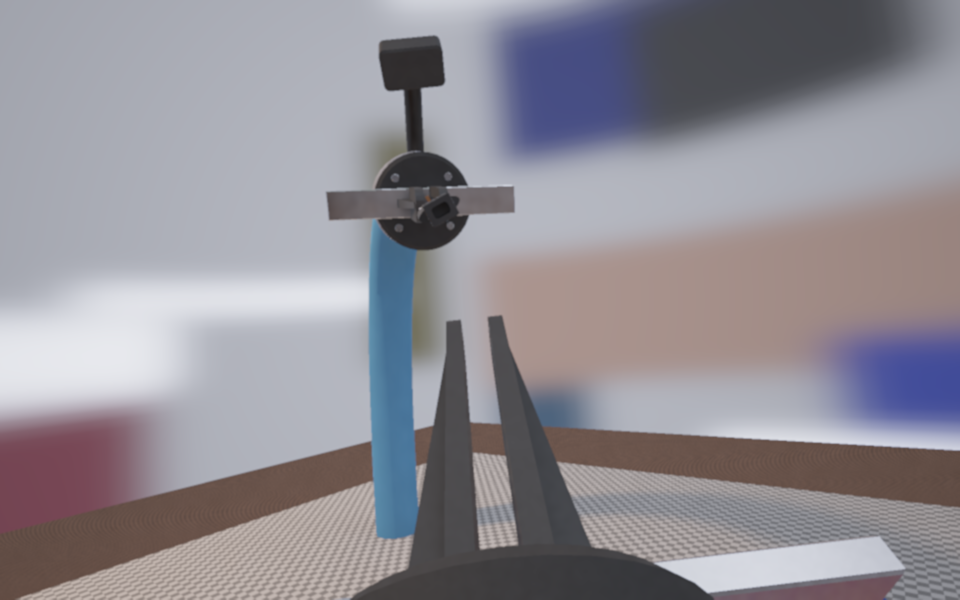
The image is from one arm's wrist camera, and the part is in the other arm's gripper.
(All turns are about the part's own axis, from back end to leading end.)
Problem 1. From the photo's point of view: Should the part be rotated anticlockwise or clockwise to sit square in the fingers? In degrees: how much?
26° clockwise
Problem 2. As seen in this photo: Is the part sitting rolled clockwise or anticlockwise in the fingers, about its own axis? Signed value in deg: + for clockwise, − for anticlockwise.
-26
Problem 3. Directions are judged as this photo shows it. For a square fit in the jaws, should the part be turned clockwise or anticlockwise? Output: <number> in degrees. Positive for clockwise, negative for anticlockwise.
26
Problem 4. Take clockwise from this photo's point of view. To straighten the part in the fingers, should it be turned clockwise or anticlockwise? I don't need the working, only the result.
clockwise
